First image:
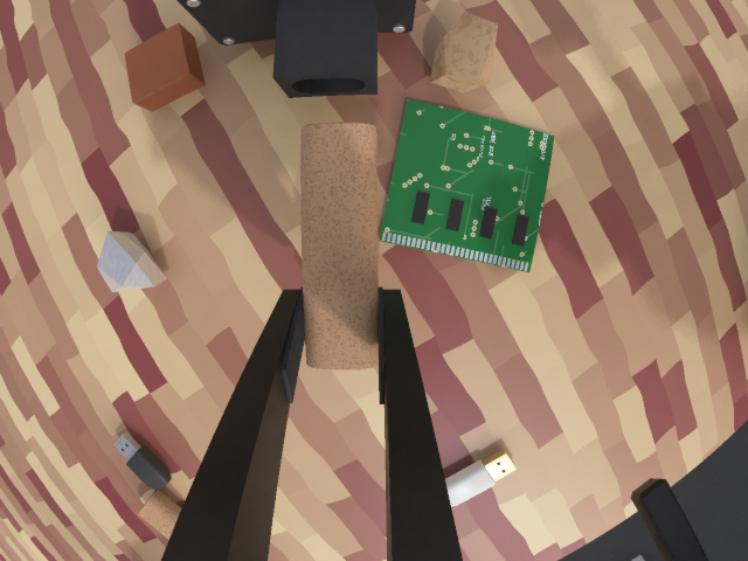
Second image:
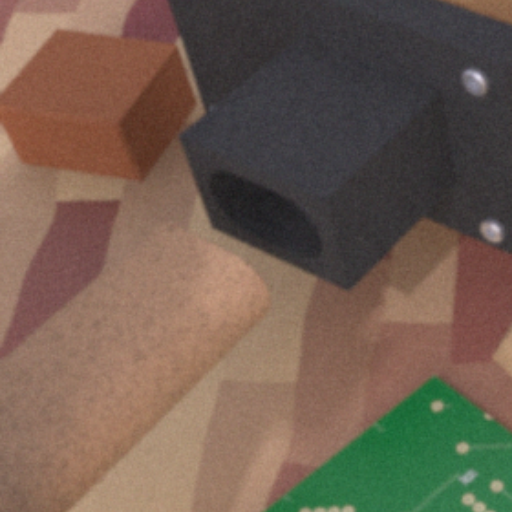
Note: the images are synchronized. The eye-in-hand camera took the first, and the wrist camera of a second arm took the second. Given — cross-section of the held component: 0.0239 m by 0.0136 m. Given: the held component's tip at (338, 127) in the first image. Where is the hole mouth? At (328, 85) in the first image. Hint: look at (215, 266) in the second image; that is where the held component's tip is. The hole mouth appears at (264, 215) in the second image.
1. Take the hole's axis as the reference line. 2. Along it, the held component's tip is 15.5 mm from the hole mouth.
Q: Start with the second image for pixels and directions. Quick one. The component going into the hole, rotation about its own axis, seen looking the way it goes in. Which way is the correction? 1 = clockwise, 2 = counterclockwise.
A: 2
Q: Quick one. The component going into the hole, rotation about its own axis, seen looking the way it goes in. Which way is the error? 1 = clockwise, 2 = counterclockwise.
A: 1
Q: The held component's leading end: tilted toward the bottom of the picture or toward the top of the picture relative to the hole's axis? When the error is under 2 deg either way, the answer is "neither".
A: neither
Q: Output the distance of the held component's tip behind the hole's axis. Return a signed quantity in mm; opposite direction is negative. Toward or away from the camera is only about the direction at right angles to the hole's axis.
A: -5.1
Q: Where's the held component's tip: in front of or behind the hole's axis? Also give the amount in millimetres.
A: 5.1 mm in front
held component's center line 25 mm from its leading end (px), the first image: (338, 205)
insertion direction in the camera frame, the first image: [0.00, -0.99, -0.13]
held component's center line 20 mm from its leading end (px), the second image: (126, 349)
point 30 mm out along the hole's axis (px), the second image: (138, 329)
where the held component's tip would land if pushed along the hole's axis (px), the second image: (278, 208)
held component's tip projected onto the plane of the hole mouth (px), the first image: (339, 81)
